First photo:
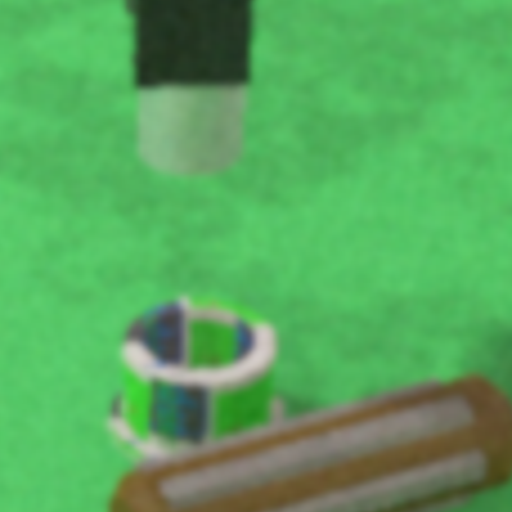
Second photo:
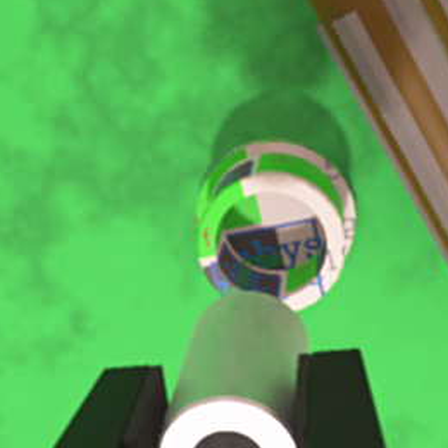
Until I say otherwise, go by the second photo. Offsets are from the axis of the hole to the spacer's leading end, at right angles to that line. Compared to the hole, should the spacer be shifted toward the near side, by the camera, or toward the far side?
Toward the near side, 3 mm.
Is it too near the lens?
No
